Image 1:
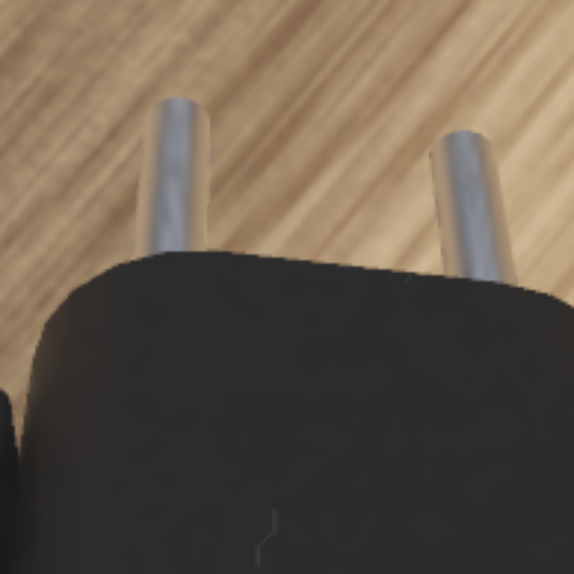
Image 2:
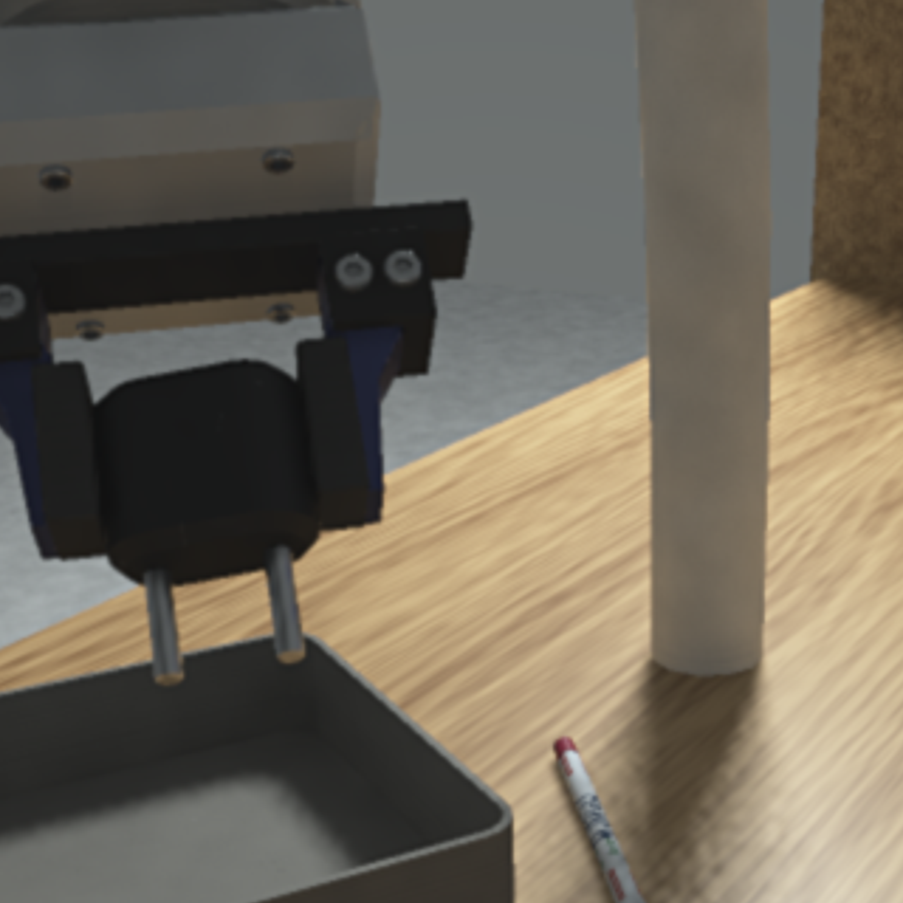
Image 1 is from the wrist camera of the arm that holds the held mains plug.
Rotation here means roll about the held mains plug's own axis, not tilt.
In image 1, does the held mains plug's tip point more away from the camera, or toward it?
away
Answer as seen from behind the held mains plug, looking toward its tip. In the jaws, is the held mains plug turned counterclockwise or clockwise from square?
clockwise
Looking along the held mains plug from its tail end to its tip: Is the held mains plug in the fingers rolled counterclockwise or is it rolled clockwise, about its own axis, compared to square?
clockwise
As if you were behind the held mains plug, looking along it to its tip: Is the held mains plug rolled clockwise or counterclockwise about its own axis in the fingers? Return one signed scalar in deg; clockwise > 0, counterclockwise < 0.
11
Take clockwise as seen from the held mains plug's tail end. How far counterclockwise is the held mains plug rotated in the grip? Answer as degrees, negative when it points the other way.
-11
